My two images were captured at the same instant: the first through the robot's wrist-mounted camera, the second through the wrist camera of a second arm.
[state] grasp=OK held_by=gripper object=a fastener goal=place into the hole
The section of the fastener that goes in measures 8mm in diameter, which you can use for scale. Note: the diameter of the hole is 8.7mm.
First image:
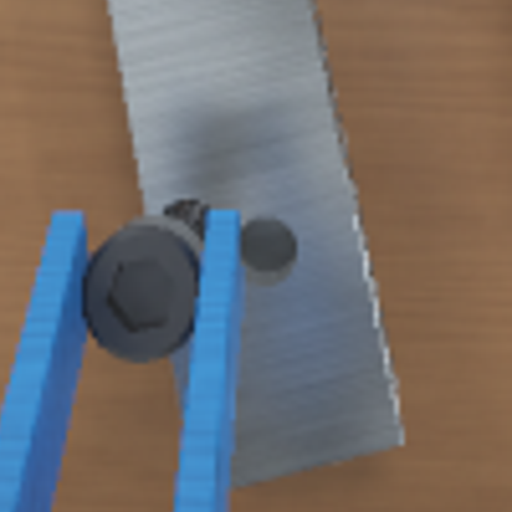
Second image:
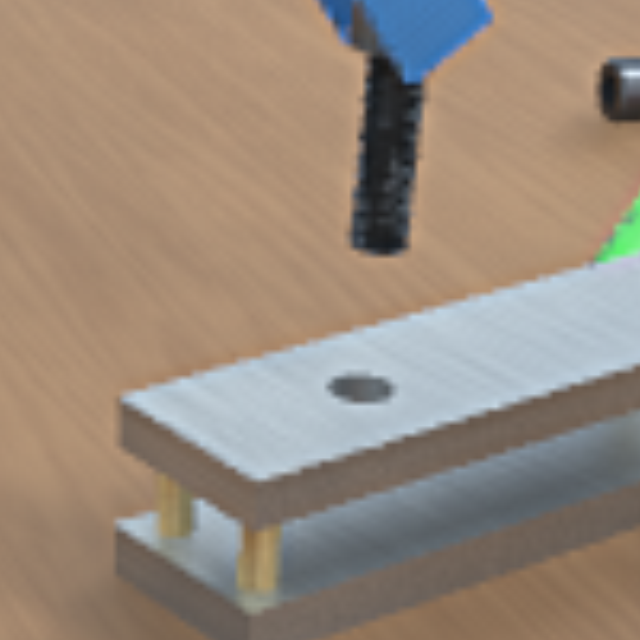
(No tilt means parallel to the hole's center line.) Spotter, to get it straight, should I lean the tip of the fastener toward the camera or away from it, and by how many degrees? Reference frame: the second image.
Away from the camera, 2.6°

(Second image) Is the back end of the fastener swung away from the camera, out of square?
Yes

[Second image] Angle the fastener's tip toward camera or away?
away

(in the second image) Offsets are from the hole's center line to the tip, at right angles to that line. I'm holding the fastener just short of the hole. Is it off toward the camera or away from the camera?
It's off away from the camera.
